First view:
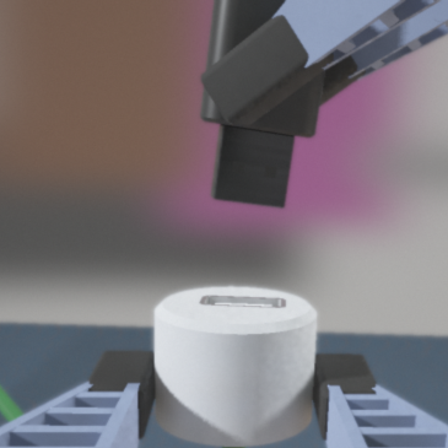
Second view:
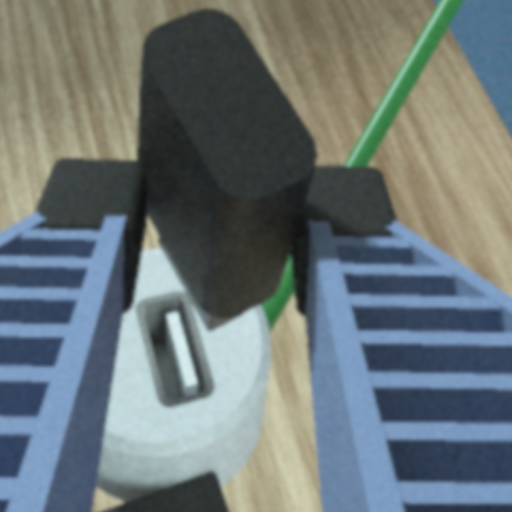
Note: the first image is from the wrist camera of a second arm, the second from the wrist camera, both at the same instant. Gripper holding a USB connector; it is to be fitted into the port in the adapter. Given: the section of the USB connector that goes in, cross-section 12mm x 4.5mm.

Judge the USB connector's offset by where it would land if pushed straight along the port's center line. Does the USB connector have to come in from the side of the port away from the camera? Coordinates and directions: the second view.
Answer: Yes
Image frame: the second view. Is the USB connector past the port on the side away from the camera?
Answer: Yes
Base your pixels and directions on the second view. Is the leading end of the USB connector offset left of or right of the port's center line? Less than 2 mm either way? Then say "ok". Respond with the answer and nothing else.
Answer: right
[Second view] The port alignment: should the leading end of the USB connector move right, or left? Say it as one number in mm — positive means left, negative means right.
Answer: 3
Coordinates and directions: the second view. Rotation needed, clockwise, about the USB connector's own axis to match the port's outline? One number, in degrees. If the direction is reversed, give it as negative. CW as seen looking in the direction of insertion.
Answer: 14
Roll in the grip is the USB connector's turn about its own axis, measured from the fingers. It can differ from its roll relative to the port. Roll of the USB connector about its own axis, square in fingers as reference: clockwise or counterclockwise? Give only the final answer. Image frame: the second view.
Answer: counterclockwise
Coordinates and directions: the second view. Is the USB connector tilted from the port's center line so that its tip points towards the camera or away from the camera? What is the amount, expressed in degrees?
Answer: 6 degrees away
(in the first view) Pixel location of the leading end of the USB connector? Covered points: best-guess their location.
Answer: [247, 203]
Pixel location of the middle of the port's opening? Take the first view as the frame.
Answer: [243, 301]
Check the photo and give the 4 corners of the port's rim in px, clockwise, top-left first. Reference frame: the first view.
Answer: [207, 296], [281, 299], [280, 306], [203, 304]
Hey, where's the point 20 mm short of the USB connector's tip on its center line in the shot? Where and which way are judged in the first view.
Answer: [264, 79]
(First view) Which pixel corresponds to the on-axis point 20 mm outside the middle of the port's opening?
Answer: [246, 181]
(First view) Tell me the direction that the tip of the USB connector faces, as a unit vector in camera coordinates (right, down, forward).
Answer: [-0.15, 0.97, 0.20]
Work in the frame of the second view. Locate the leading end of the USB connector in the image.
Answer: [200, 278]
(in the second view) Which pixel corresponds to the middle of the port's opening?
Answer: [174, 347]
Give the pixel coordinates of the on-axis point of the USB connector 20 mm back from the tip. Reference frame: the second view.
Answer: [212, 199]
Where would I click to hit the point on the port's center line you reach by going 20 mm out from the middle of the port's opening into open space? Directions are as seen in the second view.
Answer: [172, 267]
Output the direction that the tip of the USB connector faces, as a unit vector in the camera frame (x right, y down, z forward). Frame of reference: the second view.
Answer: [-0.13, 0.53, 0.84]
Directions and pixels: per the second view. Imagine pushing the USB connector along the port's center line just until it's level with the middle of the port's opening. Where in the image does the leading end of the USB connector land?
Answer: [199, 341]
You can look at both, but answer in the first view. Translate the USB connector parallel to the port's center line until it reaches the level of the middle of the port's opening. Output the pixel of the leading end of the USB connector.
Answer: [244, 297]
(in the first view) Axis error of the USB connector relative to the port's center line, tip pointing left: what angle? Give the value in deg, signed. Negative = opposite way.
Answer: 6
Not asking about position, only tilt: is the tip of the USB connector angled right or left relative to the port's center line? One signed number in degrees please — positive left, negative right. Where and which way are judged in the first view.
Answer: 6
